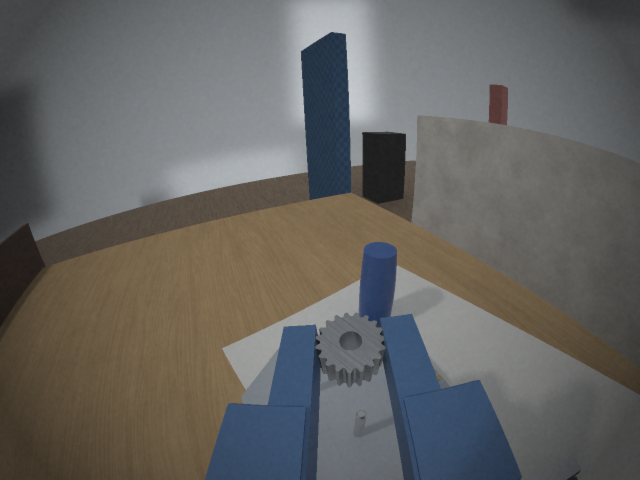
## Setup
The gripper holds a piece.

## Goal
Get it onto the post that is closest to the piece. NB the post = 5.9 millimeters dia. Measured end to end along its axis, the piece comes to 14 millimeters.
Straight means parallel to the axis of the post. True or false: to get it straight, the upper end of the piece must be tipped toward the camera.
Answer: False
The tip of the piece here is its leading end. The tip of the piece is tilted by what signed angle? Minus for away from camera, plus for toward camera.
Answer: -12°
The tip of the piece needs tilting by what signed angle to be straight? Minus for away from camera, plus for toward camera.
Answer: +12°
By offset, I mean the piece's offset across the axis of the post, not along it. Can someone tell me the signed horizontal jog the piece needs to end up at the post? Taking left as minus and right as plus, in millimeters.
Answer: +7.6 mm
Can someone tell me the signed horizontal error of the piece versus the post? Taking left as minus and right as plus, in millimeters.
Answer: -7.6 mm
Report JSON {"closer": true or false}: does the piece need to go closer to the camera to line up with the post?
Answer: {"closer": false}
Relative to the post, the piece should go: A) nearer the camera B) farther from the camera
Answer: B
